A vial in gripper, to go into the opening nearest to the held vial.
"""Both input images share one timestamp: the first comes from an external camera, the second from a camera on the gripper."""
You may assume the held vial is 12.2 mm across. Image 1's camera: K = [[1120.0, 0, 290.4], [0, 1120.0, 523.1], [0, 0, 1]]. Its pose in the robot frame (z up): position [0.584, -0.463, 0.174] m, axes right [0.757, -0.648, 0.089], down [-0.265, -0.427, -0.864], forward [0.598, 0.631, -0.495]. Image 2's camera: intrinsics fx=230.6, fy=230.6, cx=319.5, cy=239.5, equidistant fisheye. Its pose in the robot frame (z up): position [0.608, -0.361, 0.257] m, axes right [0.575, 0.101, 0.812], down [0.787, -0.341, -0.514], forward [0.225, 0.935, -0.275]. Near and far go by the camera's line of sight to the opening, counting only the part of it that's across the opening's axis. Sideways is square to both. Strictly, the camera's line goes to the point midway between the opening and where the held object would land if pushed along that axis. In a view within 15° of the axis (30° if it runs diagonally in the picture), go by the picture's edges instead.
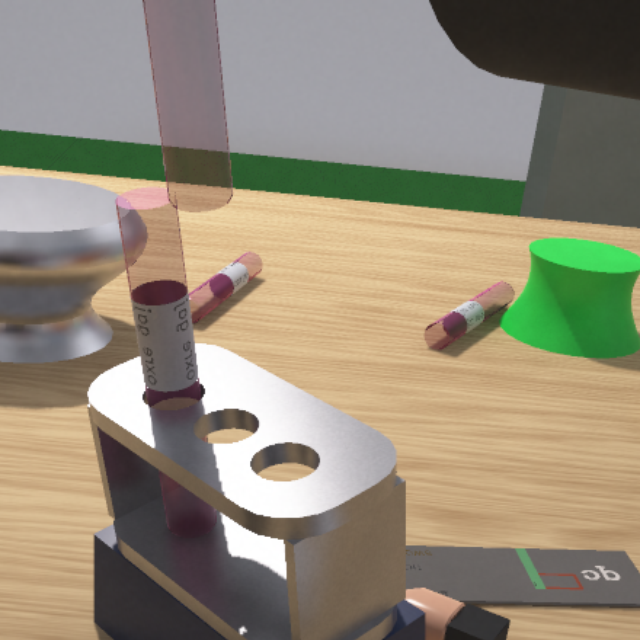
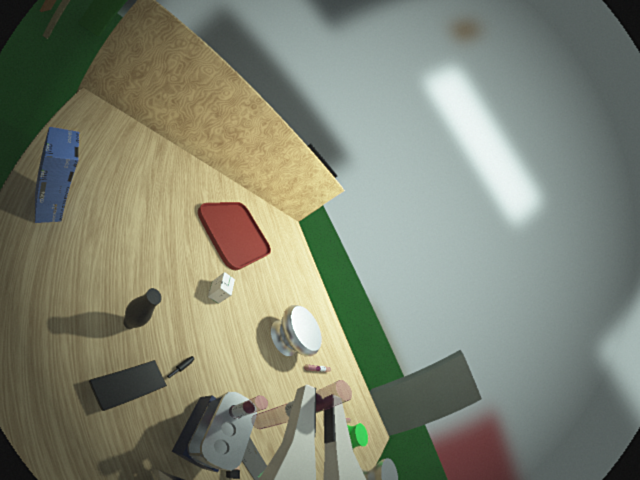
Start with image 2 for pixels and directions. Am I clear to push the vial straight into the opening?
Yes. It's lined up and straight, so guide it straight in.
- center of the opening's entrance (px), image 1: [226, 425]
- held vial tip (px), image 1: [201, 200]
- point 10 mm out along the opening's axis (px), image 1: [221, 385]
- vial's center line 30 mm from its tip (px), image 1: [182, 31]
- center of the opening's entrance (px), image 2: [228, 429]
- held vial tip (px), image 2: [258, 421]
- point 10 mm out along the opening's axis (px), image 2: [233, 427]
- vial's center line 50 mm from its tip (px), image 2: [302, 407]
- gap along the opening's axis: 49.8 mm
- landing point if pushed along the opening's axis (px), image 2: [228, 429]
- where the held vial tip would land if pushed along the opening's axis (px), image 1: [226, 426]
